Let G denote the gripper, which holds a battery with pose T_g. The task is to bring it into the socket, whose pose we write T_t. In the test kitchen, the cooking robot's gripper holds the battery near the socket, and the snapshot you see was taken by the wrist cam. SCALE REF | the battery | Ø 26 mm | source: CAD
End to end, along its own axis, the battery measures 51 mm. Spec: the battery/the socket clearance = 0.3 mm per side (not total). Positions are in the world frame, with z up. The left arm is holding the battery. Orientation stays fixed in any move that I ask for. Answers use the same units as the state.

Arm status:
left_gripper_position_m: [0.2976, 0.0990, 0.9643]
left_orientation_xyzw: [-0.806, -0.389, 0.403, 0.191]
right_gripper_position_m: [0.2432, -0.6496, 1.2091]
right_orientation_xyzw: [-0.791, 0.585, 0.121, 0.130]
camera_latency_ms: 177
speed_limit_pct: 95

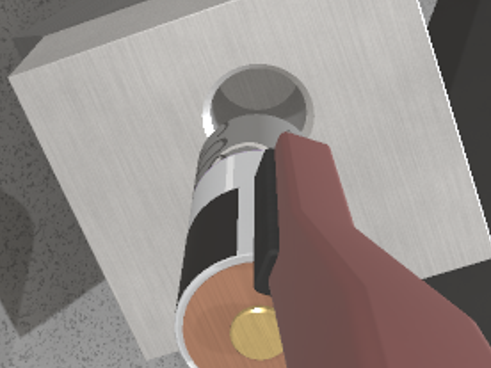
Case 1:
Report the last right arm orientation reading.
[-0.791, 0.585, 0.121, 0.130]
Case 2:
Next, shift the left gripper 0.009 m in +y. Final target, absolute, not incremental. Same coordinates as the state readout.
[0.2976, 0.1080, 0.9643]
